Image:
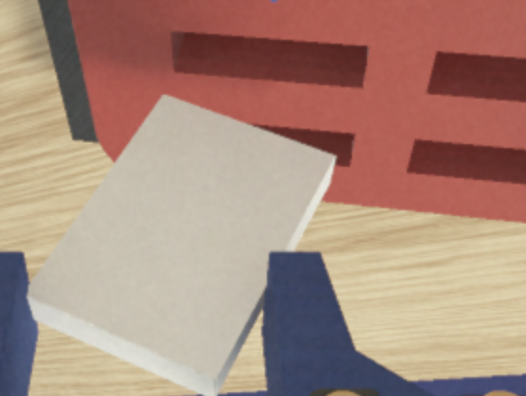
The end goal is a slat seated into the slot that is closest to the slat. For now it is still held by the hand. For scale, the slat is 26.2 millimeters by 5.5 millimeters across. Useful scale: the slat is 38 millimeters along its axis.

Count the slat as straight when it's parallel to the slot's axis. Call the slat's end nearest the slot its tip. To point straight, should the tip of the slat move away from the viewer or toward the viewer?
away
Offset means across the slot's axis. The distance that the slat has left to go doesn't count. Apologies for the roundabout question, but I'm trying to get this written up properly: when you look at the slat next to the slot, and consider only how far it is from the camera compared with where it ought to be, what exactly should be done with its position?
Move it closer to the camera
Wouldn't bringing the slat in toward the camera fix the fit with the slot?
Yes
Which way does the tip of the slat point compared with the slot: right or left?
Right
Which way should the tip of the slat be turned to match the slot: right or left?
Left
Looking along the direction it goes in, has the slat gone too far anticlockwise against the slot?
No
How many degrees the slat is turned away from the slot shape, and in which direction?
4° clockwise
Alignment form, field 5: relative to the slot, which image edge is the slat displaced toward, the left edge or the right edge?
Left edge
